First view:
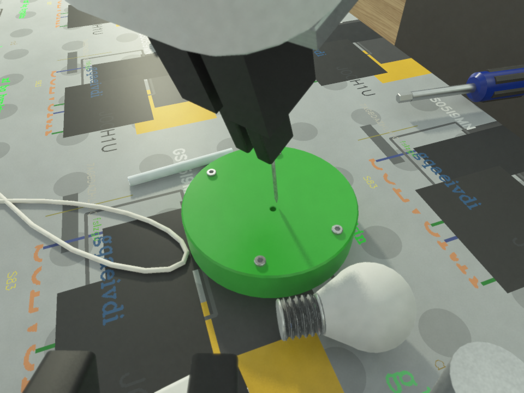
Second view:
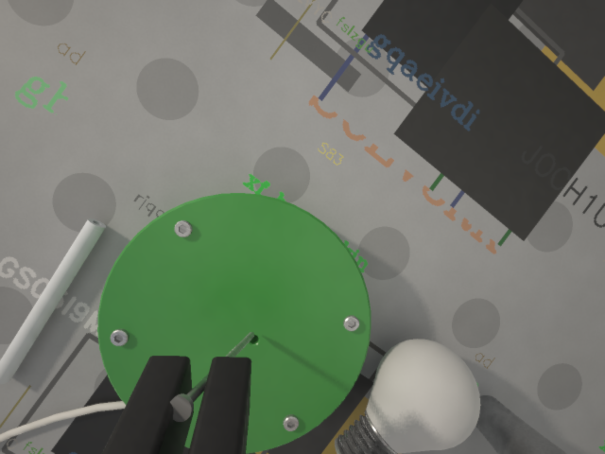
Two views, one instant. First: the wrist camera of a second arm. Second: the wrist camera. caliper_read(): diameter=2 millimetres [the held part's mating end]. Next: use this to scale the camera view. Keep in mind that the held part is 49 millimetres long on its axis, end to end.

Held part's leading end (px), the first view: (276, 202)
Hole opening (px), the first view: (273, 208)
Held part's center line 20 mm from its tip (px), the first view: (273, 168)
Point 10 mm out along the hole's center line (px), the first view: (273, 195)
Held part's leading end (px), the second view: (253, 332)
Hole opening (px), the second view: (253, 340)
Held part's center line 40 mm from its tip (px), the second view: (202, 385)
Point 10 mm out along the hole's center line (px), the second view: (251, 354)
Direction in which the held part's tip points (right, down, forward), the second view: [0.11, 0.06, 0.99]
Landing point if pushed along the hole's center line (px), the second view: (254, 330)
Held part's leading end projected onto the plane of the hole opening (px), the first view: (276, 204)
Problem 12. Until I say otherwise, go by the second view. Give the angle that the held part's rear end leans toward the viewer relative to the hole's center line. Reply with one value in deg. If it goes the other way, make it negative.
+7
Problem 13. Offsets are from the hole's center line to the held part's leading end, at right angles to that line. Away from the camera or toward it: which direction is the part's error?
Toward the camera.
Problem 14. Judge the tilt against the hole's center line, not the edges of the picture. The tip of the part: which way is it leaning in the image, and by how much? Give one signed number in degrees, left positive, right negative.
-13°
